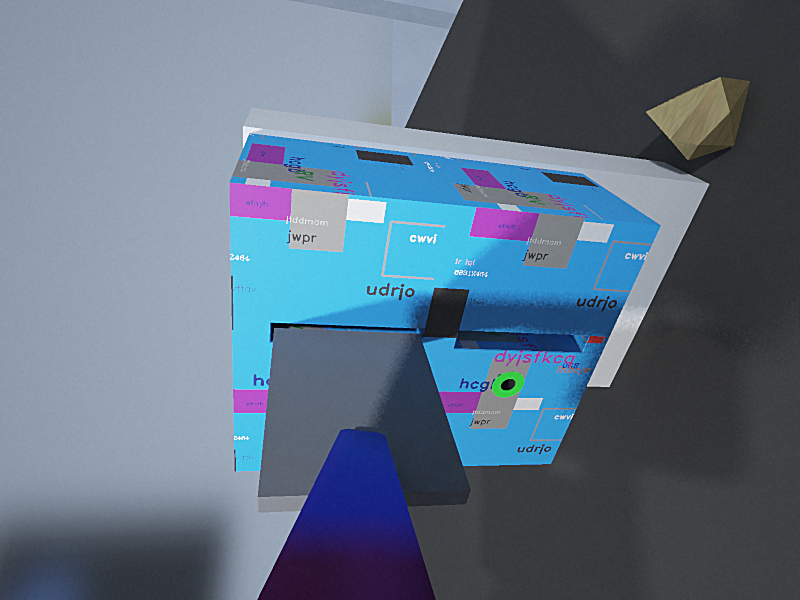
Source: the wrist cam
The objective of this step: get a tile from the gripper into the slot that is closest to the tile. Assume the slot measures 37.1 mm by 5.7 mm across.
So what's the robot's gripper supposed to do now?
It's lined up and straight, so guide it straight in.
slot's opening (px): (349, 335)
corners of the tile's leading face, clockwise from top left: (274, 327), (419, 333), (416, 345), (273, 340)
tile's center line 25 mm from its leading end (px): (357, 410)
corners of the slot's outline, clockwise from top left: (271, 323), (424, 329), (420, 347), (270, 342)
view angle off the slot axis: 36°
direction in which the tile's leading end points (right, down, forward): [-0.16, -0.53, 0.84]
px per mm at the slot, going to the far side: 3.3
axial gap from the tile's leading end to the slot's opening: 0.2 mm
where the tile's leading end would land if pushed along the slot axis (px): (348, 336)
